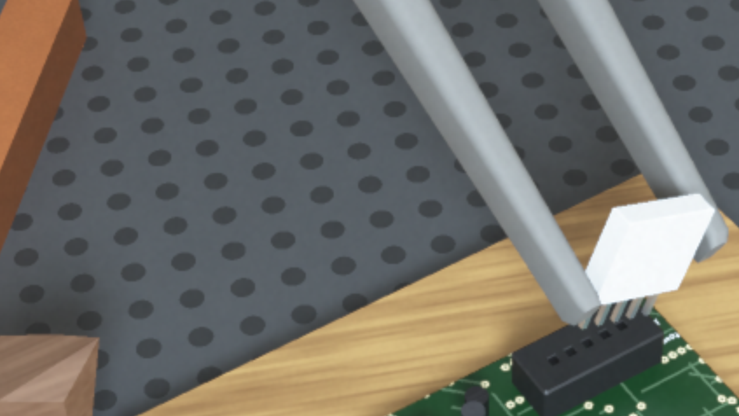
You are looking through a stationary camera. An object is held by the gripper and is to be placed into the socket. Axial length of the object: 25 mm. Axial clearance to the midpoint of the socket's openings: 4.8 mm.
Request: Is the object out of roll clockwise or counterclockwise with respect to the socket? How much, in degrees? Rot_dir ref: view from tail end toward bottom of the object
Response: 0°
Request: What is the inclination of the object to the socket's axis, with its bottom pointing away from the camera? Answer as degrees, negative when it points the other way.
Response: -12
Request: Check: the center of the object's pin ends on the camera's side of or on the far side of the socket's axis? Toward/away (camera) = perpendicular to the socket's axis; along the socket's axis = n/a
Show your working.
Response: Bottom at x=614, y=319, socket at x=588, y=342
Gap along the axis ≈ 4.8 mm
Pushed straight in, it lands at x=613, y=338
Its miss has a component of 5.3 px away from the camera
Scale that way ≈ 4.5 px/mm
Offset = 5.3 / 4.5 = 1.2 mm
Final answer: far side
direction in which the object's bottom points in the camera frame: [-0.26, 0.76, 0.59]
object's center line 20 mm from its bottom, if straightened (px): x=617, y=239
